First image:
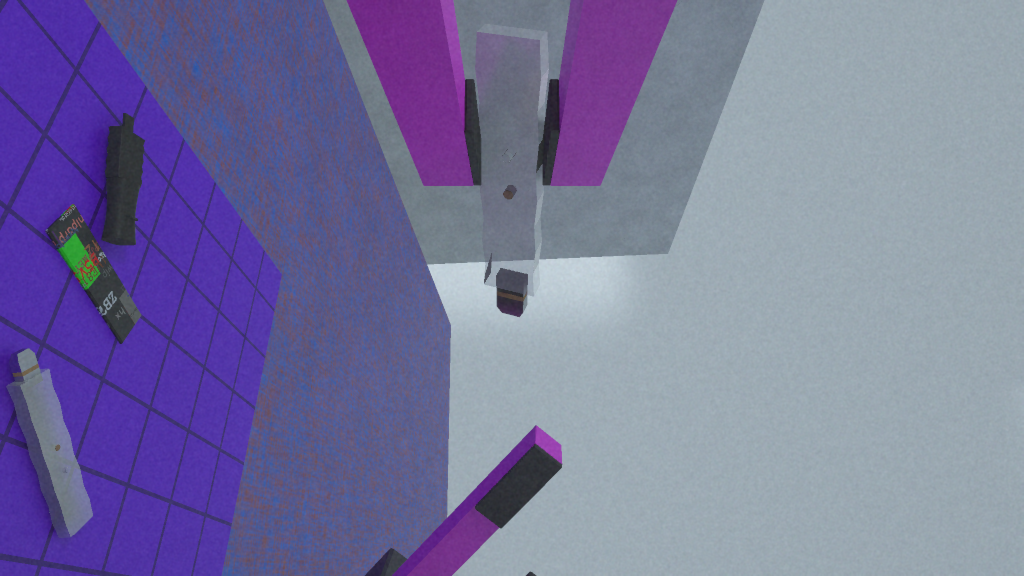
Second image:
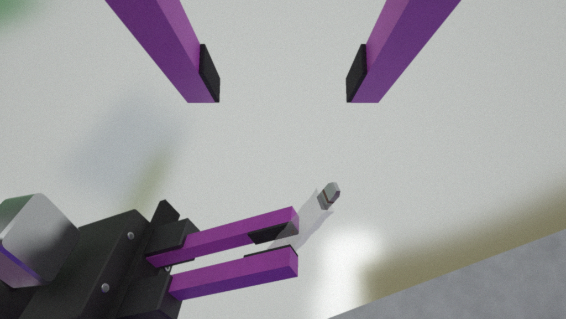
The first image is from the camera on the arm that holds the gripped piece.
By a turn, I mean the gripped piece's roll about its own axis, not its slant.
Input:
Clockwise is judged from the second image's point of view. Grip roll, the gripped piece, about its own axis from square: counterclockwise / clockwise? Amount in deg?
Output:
20 deg counterclockwise

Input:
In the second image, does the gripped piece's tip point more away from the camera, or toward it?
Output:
toward
